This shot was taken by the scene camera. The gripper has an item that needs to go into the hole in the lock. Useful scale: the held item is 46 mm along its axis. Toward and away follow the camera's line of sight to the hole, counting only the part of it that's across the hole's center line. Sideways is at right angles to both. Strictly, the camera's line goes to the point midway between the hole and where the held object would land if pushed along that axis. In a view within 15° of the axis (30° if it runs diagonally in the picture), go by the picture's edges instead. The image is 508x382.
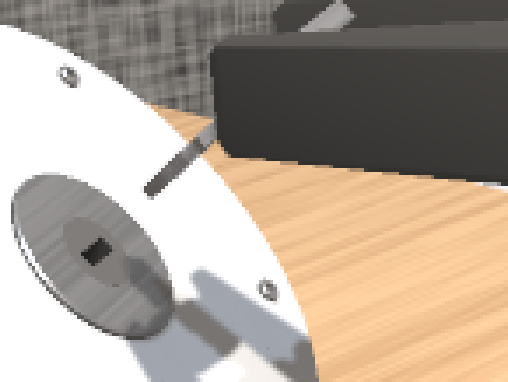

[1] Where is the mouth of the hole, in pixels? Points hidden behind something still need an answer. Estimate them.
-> [97, 251]

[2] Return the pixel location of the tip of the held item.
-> [150, 191]

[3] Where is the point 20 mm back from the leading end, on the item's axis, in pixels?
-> [221, 123]

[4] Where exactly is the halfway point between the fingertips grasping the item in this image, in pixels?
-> [251, 71]

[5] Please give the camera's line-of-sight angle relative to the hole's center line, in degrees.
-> 58

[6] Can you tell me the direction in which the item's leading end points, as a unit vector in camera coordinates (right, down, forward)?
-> [-0.47, 0.44, 0.77]

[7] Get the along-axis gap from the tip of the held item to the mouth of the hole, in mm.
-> 14

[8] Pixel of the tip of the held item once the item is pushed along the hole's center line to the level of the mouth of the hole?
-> [92, 247]

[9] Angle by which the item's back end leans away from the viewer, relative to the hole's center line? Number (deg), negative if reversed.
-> -16

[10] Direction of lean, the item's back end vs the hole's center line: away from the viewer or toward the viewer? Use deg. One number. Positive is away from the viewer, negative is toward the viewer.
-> -16

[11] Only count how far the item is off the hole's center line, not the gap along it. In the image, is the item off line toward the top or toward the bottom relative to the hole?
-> Toward the top

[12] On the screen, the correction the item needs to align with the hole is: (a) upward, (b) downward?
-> (b) downward

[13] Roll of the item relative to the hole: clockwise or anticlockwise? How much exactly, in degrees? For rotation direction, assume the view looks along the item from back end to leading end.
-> Can't tell exactly from this view: somewhere between 6° clockwise and 27° anticlockwise. I'd look again from closer, or from another side.

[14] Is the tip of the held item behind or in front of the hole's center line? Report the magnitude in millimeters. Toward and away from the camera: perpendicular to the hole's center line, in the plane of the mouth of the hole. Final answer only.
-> 0 mm
